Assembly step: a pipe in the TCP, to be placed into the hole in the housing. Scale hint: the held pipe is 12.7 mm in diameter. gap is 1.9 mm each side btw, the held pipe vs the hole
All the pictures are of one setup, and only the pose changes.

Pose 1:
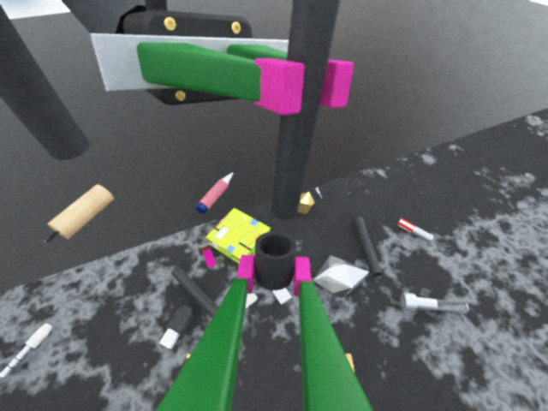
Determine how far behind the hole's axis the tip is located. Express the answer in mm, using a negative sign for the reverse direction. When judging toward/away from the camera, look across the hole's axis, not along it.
-1.3
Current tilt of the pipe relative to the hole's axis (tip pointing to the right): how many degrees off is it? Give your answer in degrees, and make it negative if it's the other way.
-3
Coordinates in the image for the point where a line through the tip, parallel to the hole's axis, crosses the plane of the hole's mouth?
[281, 246]
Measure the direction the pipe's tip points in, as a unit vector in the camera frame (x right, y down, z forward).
[-0.09, 0.74, 0.67]
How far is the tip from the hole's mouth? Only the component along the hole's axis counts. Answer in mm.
21.9 mm

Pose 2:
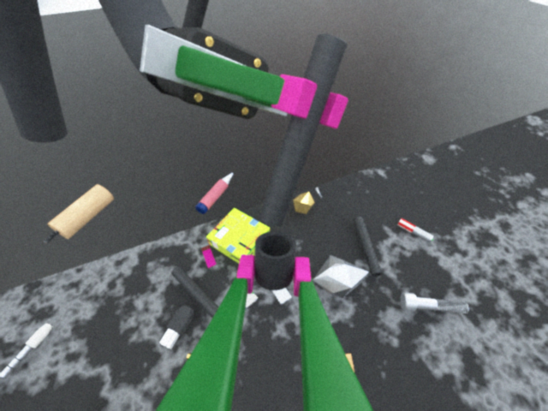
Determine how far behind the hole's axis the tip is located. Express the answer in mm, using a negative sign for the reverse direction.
3.8
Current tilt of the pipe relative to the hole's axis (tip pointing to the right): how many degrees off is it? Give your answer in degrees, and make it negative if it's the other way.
-15
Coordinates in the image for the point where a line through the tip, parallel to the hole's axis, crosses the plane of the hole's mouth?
[270, 238]
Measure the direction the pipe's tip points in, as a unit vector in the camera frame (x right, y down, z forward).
[-0.30, 0.89, 0.34]
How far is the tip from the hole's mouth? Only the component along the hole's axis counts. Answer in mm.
12.3 mm

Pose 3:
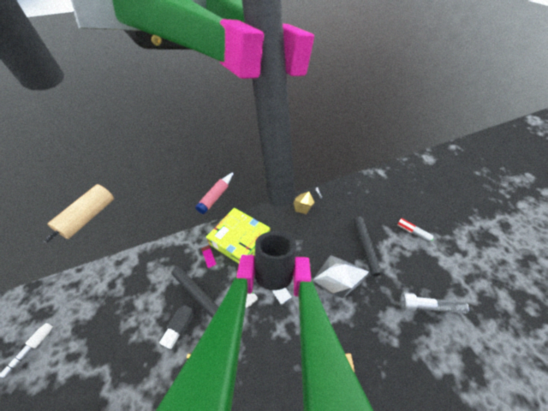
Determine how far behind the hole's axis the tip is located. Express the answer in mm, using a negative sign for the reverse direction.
0.5
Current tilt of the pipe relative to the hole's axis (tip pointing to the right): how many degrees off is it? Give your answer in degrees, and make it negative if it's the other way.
8
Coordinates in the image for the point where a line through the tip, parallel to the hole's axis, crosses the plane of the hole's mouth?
[278, 243]
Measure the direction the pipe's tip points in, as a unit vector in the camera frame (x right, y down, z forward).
[0.10, 0.86, 0.50]
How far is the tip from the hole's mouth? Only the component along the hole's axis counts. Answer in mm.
26.8 mm

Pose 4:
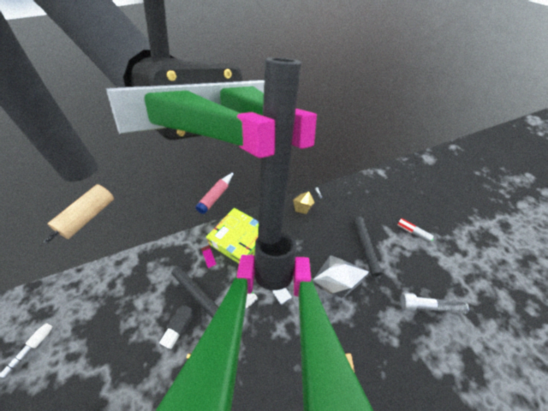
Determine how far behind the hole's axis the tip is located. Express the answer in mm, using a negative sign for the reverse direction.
4.9
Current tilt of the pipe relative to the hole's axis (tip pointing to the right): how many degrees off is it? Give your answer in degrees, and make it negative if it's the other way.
-2
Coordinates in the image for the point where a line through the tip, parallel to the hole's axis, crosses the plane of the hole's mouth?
[269, 237]
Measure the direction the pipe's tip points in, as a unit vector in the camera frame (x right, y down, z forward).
[-0.07, 0.81, 0.58]
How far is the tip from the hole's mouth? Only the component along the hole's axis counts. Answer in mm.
1.3 mm

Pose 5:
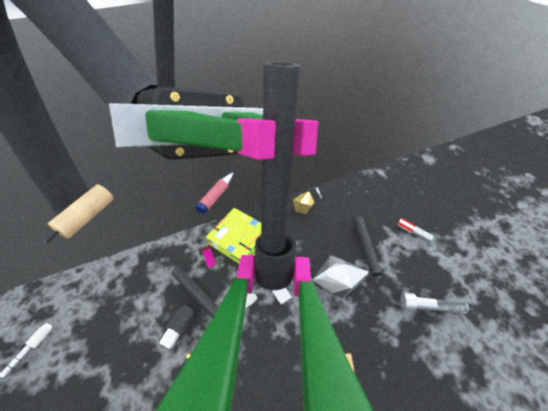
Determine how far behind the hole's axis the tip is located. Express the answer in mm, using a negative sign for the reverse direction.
-0.9
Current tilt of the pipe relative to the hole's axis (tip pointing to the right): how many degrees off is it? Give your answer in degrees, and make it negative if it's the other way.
0
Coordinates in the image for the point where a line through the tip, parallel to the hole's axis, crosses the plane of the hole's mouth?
[272, 245]
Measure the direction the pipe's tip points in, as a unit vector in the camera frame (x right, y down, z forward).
[-0.04, 0.84, 0.54]
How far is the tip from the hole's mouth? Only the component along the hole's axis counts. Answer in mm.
0.2 mm

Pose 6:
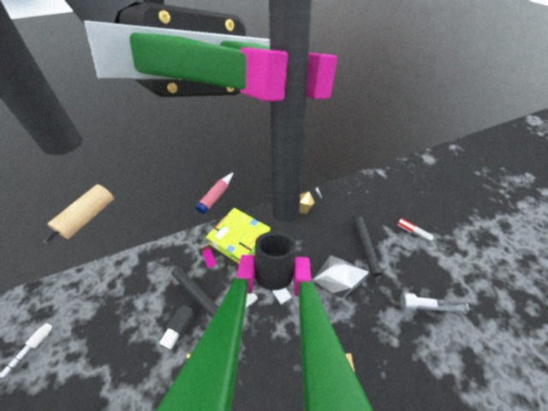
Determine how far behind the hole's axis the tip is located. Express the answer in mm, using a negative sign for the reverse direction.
-3.5
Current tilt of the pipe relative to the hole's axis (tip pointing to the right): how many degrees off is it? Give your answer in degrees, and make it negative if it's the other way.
2
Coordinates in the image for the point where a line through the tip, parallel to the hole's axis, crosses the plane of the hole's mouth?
[283, 249]
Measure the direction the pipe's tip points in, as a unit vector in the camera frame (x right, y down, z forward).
[0.01, 0.82, 0.57]
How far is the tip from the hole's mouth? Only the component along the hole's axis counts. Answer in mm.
22.0 mm

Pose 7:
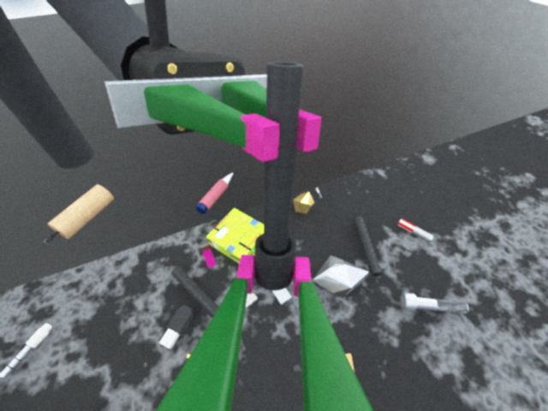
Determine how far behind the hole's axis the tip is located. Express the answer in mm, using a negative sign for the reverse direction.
0.0
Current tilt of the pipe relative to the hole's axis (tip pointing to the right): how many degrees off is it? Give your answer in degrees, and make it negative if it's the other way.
0
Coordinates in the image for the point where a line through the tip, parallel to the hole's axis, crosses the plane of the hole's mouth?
[275, 243]
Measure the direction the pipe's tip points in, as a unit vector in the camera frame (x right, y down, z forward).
[-0.04, 0.84, 0.54]
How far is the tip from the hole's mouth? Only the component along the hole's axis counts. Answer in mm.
0.2 mm

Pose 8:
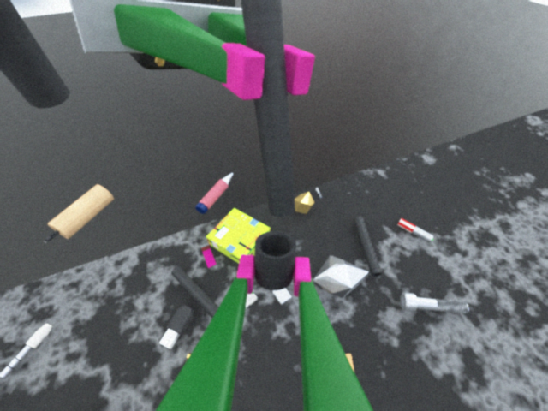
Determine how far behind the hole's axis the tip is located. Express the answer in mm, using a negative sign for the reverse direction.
1.1
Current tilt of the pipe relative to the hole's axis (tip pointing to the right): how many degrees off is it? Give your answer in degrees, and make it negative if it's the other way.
8
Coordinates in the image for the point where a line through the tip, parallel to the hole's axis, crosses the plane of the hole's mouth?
[279, 242]
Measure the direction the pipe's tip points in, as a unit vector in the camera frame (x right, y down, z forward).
[0.10, 0.84, 0.54]
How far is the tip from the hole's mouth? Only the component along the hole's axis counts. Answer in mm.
21.0 mm
